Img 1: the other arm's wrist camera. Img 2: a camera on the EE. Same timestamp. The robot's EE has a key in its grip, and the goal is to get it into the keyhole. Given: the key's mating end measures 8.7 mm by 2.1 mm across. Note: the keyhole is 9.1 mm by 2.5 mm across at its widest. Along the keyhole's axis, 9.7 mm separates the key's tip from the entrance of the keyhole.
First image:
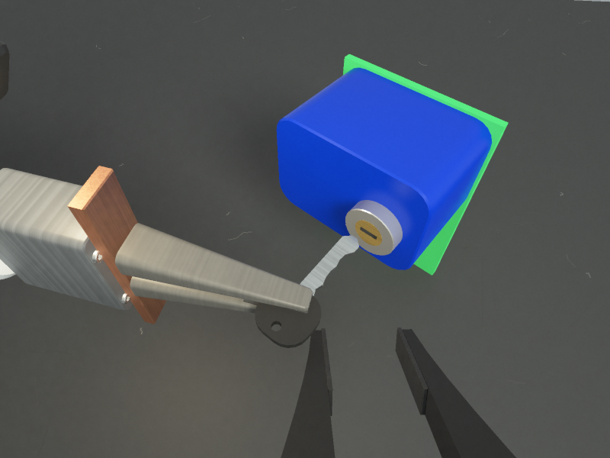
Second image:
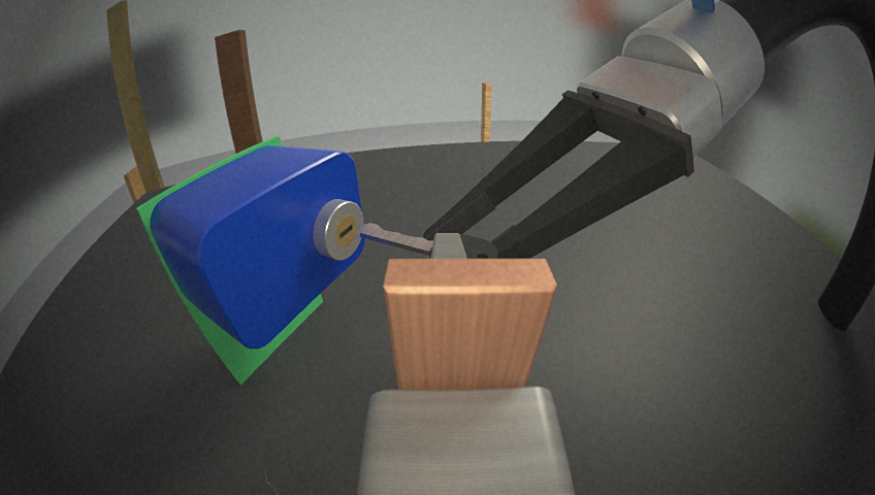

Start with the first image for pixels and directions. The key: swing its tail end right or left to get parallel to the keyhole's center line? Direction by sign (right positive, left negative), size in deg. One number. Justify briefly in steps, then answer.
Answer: Tip at (354, 238)
50 mm back along its center line: (281, 322)
If it were straight, that would be at (277, 318)
The difference has a component of 5.4 px right
At about 2.63 px/mm, that's 5.4 / 2.63 = 2.1 mm
Its tail end leans asin(2.1 / 50) = 2° that way, so its tip points left
So: -2
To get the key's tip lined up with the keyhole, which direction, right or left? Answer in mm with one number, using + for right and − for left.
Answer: 2.9
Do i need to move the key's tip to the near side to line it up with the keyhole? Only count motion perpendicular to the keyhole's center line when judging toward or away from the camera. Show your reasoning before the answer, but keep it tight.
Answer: The first image: tip at (354, 238), keyhole at (368, 233)
The second image: tip at (359, 228), keyhole at (346, 231)
Let g be the gap along the axis, d the offset away from the first image's camera, and s the offset to the right in the first image
s ≈ -2.9 mm
In the first image it looks 5.7 mm out along the axis: 0.83 g + 0.56 d + 0.01 s = 5.7
In the second image it looks -2.9 mm across the axis (down is positive): 0.94 d - 0.35 s = -2.9
Solving: g = 9.7 mm, d = -4.2 mm
So: no
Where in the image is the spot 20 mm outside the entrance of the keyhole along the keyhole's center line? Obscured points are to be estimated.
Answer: (342, 261)
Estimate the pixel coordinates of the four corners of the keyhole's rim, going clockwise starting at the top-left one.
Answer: (360, 226), (377, 236), (376, 240), (359, 229)
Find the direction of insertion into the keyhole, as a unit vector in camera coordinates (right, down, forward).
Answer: [0.65, -0.60, 0.47]
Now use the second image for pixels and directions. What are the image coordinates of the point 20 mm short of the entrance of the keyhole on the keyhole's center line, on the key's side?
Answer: (383, 241)
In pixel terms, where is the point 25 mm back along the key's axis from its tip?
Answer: (412, 242)
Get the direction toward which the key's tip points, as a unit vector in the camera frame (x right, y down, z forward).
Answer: [-0.92, -0.24, 0.33]
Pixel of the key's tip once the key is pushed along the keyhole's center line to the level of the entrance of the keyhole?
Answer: (342, 223)
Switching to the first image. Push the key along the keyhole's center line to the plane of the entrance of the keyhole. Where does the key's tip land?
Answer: (367, 225)
